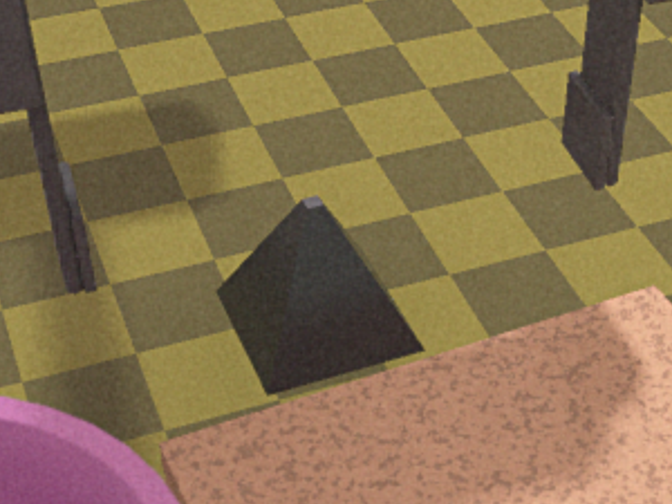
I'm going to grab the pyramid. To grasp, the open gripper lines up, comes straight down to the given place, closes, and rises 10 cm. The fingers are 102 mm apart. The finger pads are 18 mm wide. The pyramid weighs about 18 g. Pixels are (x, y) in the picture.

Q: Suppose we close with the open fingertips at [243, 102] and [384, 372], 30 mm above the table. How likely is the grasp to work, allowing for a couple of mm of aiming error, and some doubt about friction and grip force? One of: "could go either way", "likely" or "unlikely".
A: could go either way
